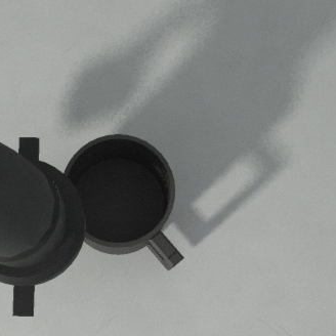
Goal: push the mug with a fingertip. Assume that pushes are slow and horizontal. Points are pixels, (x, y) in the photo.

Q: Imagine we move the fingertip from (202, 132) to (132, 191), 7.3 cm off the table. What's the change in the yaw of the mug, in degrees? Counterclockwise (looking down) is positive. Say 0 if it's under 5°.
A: 0
